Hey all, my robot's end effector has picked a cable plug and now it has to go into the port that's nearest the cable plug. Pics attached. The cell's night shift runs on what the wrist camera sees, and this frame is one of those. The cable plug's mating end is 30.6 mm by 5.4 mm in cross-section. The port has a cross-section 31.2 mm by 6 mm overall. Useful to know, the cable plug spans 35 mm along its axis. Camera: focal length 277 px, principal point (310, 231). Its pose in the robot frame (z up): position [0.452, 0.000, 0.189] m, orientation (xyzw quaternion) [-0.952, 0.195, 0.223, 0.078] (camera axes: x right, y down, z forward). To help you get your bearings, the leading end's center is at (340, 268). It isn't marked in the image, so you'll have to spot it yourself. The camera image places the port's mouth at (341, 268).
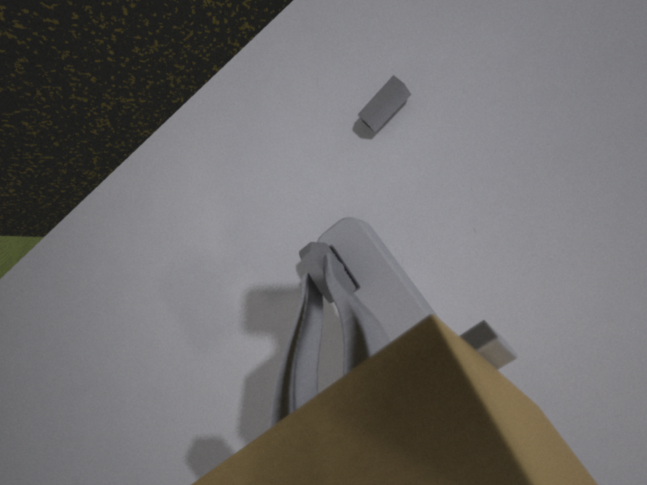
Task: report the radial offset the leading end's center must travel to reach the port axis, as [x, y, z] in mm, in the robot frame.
[0.0, 0.0, 0.0]
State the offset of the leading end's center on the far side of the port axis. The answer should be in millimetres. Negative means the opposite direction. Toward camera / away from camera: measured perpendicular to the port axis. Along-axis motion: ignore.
0.0
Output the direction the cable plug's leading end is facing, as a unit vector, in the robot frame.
[0.00, 0.00, -1.00]
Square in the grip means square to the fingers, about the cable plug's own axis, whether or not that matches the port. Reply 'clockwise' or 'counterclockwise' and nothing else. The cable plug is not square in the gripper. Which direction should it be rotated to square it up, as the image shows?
counterclockwise
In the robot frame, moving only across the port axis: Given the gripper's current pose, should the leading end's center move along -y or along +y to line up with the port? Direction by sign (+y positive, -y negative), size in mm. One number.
0.0
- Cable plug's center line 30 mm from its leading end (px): (319, 271)
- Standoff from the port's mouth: 2.1 mm
